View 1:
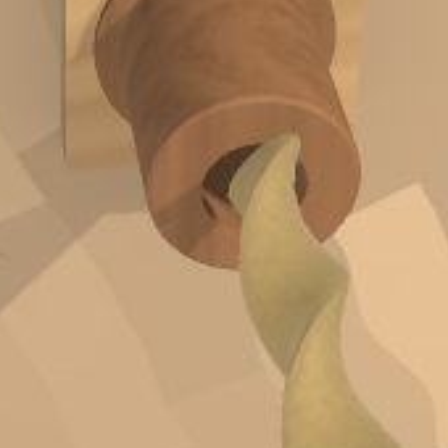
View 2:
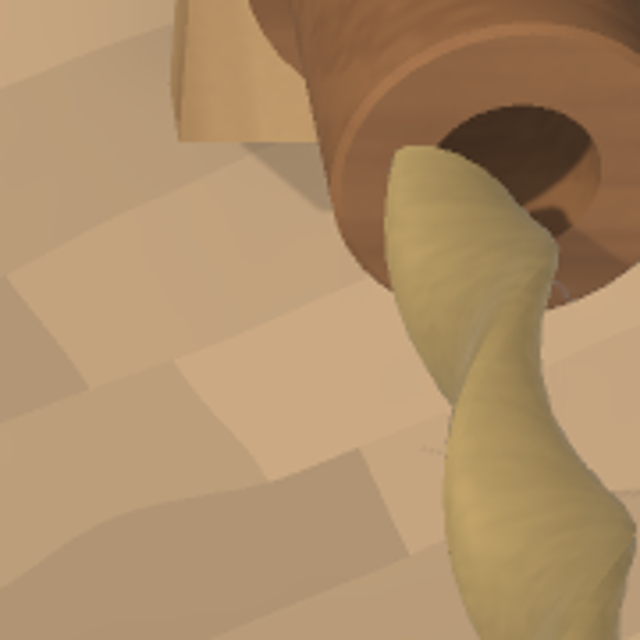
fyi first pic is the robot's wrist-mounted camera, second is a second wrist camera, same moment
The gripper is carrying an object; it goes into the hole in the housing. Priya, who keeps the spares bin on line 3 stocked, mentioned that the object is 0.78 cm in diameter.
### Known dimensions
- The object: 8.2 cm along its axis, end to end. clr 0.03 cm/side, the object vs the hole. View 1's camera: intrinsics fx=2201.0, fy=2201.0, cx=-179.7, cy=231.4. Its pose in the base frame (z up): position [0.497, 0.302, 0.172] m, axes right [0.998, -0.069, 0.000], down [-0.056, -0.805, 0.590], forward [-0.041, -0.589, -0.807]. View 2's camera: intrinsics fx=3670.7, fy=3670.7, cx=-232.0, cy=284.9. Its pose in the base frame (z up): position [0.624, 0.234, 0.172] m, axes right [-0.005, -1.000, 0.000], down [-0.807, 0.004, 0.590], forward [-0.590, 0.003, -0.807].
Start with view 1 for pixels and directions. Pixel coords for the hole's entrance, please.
(254, 187)
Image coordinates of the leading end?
(264, 169)
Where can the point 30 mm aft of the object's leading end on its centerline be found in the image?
(332, 419)
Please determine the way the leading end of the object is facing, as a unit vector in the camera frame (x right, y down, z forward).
[0.01, -0.58, 0.81]
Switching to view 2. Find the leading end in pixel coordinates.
(456, 192)
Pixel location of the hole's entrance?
(511, 179)
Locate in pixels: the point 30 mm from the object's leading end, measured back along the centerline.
(561, 620)
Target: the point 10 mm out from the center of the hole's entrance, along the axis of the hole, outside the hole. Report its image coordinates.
(547, 304)
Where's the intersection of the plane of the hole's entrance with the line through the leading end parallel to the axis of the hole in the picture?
(451, 173)
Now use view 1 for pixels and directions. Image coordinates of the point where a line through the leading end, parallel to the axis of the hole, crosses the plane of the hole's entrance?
(260, 157)
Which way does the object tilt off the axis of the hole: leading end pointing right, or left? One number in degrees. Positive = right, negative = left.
0
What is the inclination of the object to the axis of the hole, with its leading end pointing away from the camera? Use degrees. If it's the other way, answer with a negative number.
1
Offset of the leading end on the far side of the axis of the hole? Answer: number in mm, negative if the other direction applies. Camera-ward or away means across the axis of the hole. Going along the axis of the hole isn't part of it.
-2.7
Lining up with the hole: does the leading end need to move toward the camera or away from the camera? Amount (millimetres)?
away, 2.7 mm
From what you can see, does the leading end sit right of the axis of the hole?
yes
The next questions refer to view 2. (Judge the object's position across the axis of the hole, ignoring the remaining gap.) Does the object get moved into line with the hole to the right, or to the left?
right
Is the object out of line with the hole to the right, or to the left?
left
